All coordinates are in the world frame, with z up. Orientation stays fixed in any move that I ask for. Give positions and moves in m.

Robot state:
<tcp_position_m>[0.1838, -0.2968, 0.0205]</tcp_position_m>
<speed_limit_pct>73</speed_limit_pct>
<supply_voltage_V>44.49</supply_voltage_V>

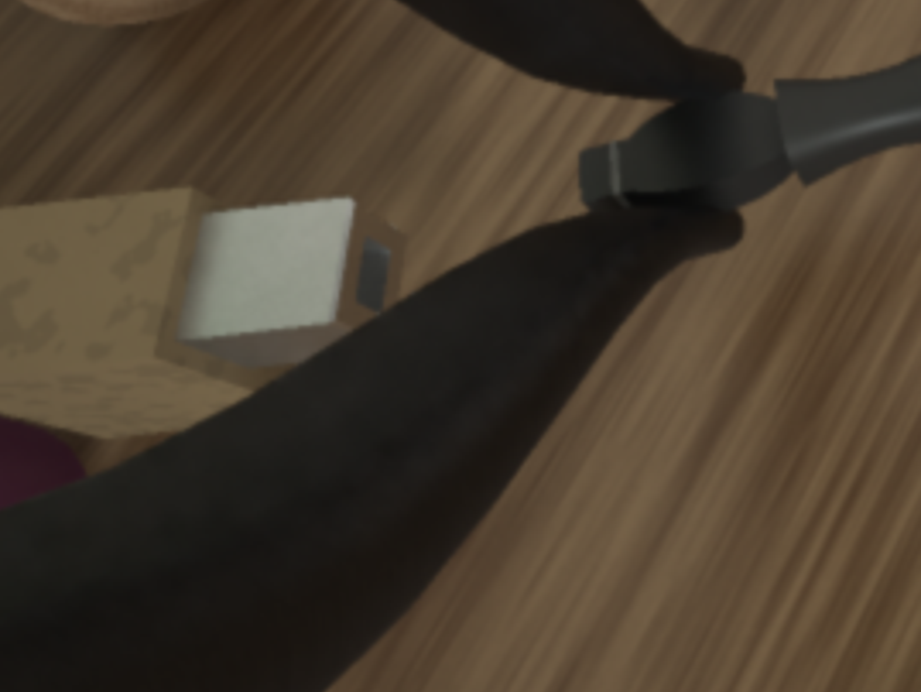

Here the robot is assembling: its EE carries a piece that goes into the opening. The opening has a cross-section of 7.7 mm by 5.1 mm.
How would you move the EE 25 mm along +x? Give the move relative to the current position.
[0.0250, 0.0000, 0.0000]
